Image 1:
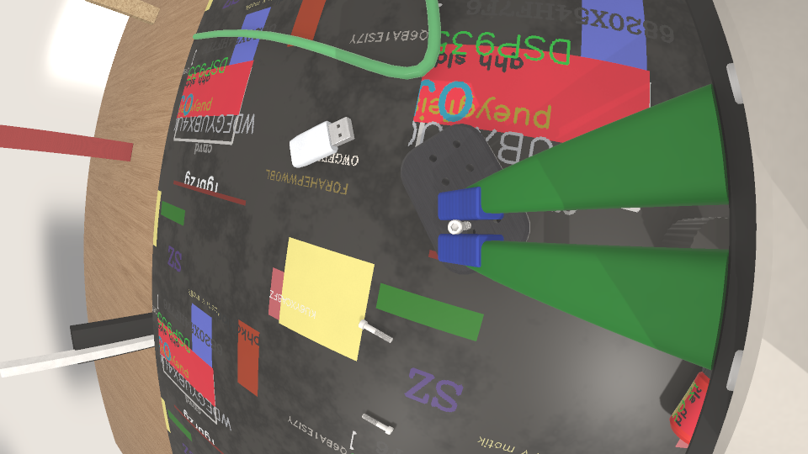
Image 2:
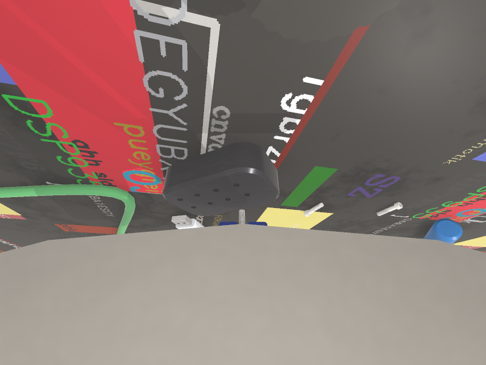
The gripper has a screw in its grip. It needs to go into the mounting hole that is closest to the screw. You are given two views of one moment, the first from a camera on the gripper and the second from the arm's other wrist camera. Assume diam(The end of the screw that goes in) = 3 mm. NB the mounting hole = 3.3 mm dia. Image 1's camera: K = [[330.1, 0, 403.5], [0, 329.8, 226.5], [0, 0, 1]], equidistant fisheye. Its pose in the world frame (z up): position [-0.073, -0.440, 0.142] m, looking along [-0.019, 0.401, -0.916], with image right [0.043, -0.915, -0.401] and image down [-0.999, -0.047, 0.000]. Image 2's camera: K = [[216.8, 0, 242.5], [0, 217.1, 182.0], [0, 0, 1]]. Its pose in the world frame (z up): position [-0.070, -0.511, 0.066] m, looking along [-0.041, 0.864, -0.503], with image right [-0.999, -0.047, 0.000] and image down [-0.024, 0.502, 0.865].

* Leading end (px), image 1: (467, 225)
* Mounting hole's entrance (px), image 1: (471, 232)
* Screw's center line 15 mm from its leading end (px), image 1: (457, 226)
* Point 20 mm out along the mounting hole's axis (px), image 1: (458, 233)
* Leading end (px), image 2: (241, 210)
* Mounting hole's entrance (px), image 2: (247, 194)
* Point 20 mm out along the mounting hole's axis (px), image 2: (247, 233)
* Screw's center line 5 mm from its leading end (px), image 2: (242, 220)
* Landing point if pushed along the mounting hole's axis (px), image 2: (241, 194)
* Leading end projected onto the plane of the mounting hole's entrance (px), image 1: (472, 225)
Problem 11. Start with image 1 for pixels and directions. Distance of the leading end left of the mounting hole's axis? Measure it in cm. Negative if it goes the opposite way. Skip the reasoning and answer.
-0.04
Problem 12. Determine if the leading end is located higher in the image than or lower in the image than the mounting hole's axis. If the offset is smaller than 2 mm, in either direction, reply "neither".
Higher
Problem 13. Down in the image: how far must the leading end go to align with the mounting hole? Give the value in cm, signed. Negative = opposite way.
0.26
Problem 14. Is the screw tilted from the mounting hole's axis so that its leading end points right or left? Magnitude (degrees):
0 degrees
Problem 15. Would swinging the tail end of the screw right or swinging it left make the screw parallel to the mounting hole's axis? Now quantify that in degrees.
0 degrees
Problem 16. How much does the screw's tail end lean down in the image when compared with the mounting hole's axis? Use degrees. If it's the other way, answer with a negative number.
2
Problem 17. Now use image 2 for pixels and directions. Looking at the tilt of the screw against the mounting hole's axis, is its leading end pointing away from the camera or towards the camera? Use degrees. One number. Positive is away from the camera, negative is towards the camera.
0
